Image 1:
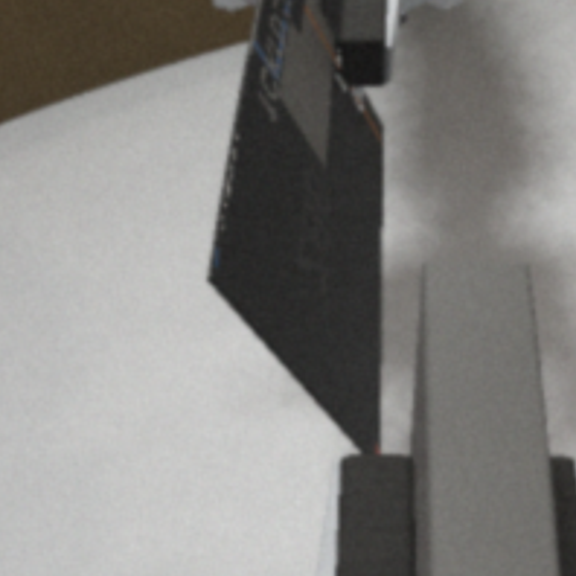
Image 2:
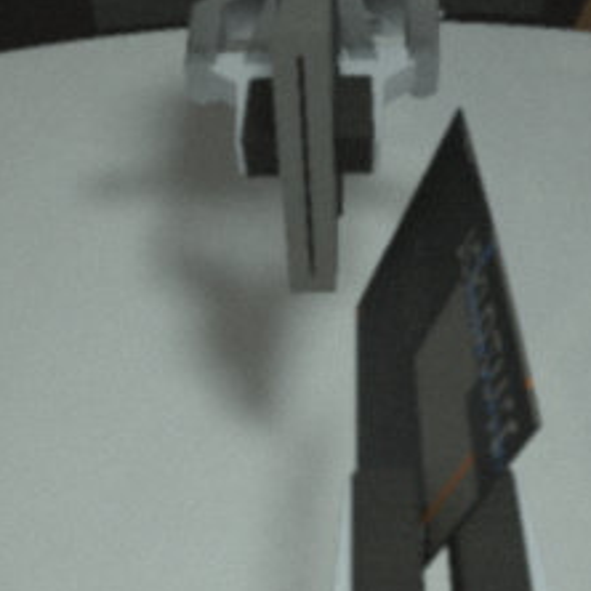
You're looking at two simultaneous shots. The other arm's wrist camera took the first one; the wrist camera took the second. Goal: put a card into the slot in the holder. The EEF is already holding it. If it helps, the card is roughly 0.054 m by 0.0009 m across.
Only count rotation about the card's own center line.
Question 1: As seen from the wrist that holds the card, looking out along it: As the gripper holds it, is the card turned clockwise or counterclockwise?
Clockwise
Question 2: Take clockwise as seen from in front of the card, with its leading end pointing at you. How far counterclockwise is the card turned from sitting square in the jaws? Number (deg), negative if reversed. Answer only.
22
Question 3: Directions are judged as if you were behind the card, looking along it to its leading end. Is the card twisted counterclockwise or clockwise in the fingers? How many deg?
22° clockwise
